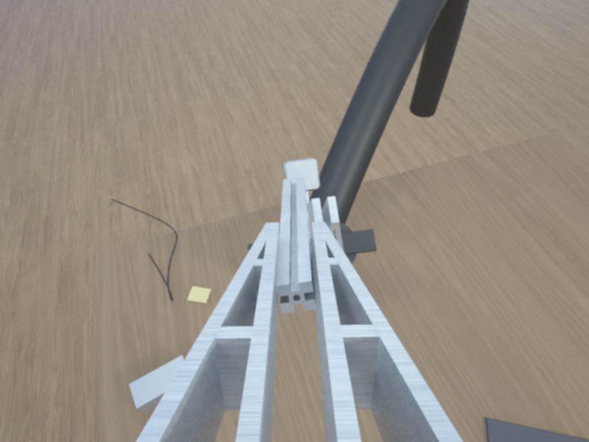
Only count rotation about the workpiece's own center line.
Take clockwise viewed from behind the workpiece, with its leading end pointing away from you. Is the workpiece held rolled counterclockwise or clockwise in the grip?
Counterclockwise

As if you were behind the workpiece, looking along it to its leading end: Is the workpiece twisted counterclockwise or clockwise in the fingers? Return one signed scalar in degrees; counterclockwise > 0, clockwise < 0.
9
